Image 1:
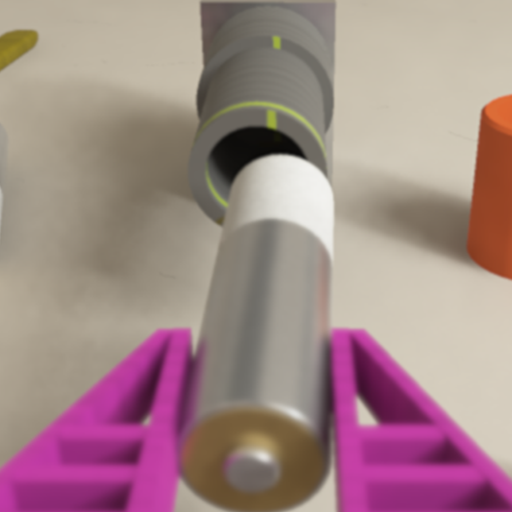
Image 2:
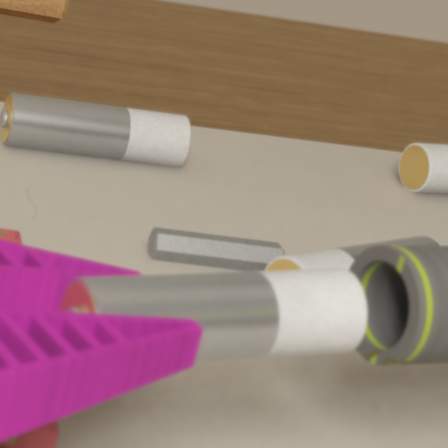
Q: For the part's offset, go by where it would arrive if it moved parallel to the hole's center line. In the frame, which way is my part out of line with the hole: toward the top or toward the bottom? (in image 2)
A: bottom

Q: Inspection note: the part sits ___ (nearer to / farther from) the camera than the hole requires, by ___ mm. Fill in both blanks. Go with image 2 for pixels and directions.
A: Nearer to, 4 mm

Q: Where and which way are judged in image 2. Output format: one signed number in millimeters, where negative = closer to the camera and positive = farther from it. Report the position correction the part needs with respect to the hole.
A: 4

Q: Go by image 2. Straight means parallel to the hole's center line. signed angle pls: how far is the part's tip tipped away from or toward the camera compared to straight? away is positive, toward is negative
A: -3°

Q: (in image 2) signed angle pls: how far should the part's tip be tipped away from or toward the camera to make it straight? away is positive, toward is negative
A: +3°
